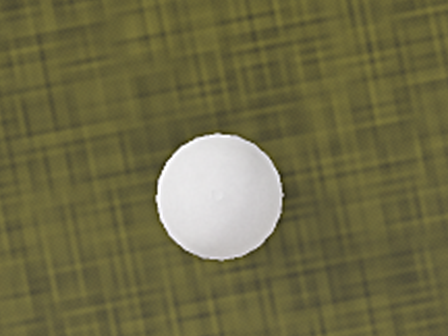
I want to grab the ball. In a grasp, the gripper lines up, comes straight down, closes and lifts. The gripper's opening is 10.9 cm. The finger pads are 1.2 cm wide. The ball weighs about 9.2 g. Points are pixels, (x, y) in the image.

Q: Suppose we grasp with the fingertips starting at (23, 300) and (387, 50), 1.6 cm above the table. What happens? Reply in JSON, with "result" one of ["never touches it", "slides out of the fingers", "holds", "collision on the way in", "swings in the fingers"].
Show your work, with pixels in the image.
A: Way in: clear.
The fingers overlap it by 1.5 cm from their tips.
Width at the pads: 3.0 cm
Once gripped, the pads press on it about 10° from head-on.
Weight: about 9.2 g
Center of mass: (219, 197), 0.6 cm horizontally from the middle of where it's gripped
The pads can hold that.
Answer: {"result": "holds"}
